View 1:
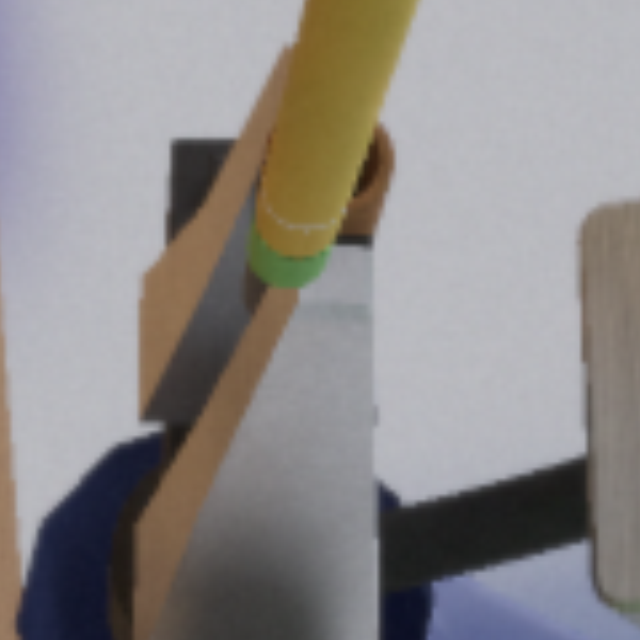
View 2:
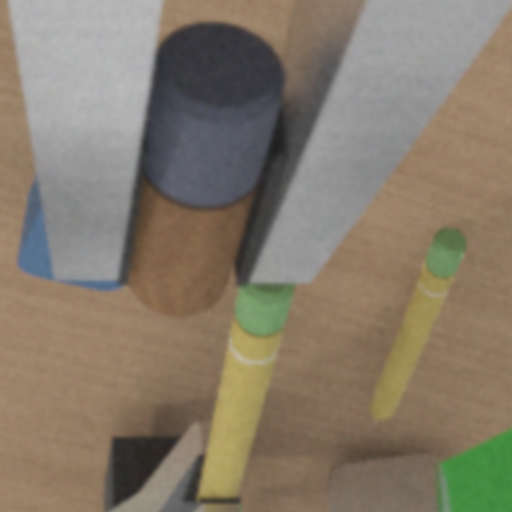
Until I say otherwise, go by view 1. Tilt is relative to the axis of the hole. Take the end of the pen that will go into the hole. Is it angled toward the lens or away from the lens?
Away from the lens
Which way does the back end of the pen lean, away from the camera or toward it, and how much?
Toward the camera, 3.3 degrees.
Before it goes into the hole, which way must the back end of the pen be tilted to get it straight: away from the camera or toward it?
The back end must be tilted 3.3° away from the camera.
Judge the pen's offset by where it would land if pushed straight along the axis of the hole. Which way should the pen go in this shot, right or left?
It should go right.
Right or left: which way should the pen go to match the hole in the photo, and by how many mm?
Right, 2 mm
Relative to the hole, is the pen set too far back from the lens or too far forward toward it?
Too far forward toward the lens, 14 mm.
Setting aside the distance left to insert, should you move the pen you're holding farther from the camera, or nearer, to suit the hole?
Farther
